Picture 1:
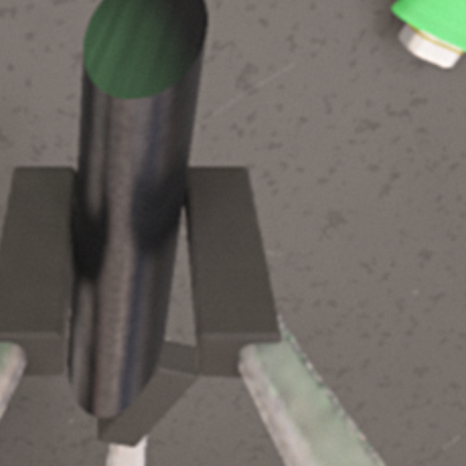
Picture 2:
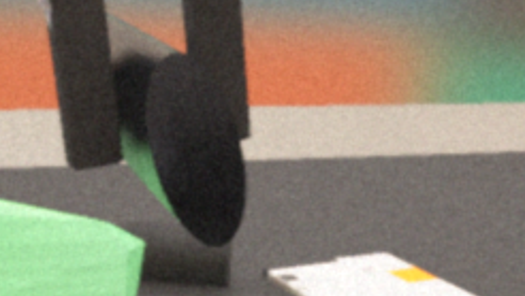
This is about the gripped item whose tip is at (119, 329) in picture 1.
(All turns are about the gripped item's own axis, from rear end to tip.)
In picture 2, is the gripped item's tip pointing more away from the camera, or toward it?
Toward
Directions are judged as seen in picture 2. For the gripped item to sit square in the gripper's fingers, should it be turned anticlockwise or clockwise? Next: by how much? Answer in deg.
Clockwise, 10.9 deg
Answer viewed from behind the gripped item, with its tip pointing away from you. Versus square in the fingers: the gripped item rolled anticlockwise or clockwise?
Clockwise
